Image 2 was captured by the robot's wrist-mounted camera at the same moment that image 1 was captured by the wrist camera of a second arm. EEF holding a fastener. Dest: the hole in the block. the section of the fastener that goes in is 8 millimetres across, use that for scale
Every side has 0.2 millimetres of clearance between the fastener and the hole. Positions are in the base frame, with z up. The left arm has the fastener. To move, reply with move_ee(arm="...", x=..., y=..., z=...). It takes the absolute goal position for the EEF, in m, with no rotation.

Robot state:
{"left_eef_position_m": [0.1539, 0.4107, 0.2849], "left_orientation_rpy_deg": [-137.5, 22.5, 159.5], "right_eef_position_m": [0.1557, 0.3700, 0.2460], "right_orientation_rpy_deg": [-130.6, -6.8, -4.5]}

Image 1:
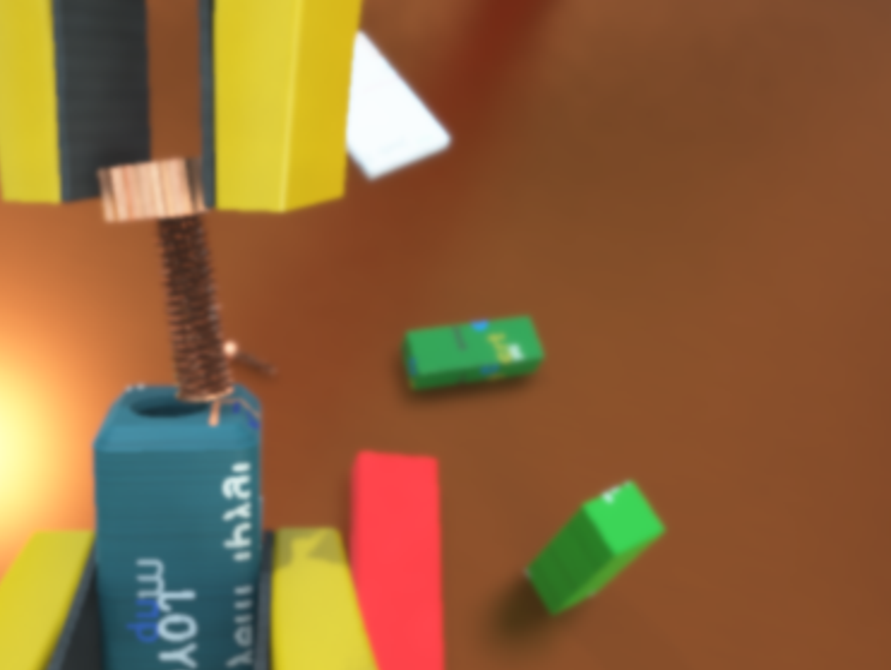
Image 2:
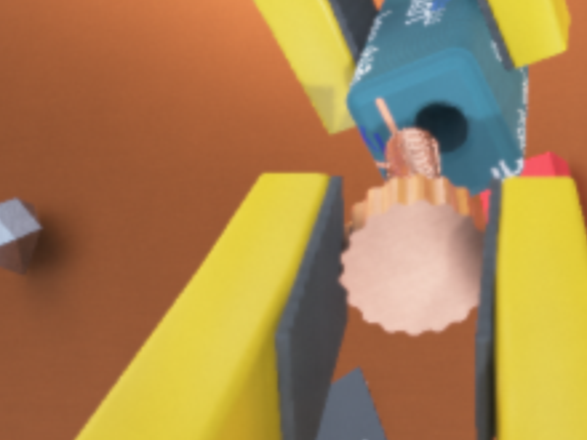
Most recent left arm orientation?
[-137.5, 22.5, 159.5]
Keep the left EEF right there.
move_ee(arm="left", x=0.1539, y=0.4107, z=0.2849)
